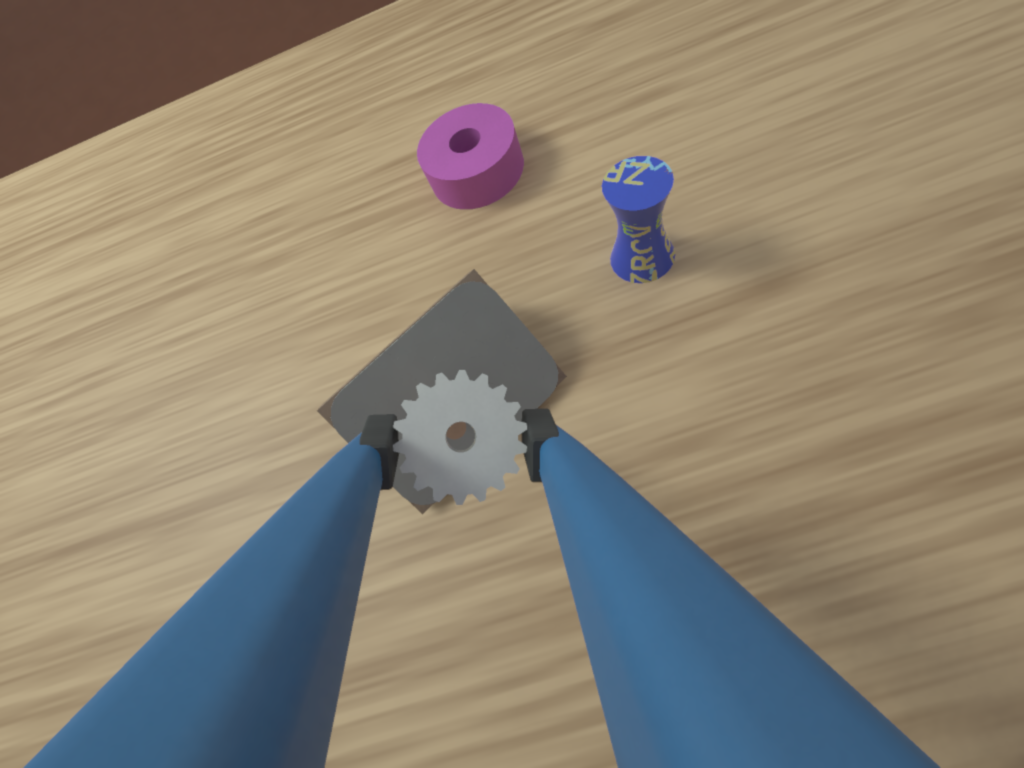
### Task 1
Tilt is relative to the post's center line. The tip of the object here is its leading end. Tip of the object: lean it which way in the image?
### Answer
Left

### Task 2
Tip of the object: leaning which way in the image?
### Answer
Right

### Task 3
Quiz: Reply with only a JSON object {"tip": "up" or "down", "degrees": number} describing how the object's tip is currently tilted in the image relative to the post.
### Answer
{"tip": "down", "degrees": 9}
